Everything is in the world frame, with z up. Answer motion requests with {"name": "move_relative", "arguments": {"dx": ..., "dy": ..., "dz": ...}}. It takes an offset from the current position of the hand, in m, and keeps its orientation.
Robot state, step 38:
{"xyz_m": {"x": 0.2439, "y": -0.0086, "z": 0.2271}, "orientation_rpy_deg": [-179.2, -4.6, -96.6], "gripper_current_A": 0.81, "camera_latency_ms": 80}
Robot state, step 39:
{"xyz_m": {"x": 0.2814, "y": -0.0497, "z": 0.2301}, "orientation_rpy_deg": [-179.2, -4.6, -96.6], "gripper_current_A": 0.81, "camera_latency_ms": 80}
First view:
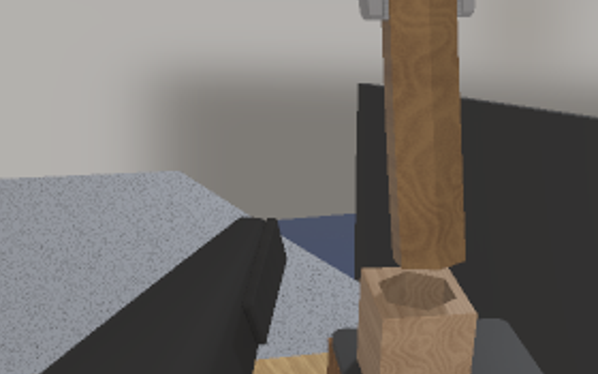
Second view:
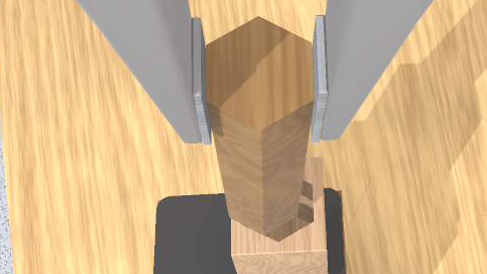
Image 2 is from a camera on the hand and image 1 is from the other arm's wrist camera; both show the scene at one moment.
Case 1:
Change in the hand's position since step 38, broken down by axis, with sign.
{"x": 0.0375, "y": -0.0411, "z": 0.0030}
